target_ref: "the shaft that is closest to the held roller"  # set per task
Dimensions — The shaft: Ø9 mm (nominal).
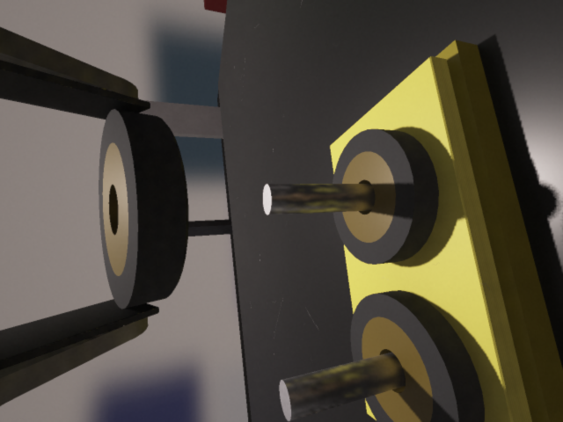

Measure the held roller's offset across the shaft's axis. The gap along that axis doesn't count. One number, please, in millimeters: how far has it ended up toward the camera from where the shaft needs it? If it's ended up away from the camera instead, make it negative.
+2 mm
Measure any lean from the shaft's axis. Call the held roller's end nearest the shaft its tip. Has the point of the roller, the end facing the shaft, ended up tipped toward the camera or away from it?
Away from it
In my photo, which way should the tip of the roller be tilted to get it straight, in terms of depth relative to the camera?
Toward the camera
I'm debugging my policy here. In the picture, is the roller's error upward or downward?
Downward
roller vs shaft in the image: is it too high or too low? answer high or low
low
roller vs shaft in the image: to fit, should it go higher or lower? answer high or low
high
